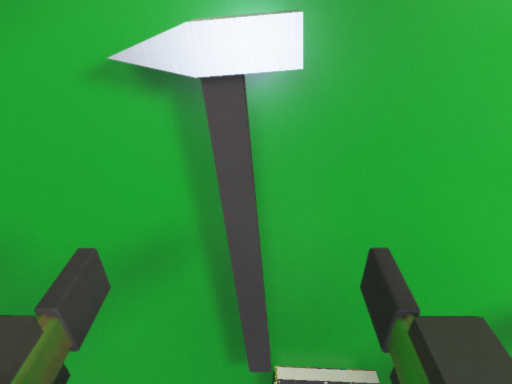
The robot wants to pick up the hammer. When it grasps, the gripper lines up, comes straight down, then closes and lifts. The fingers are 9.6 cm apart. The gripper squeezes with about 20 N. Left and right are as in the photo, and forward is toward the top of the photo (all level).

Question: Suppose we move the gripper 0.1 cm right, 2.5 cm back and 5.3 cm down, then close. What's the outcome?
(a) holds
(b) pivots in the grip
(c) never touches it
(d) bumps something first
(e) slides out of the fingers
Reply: c
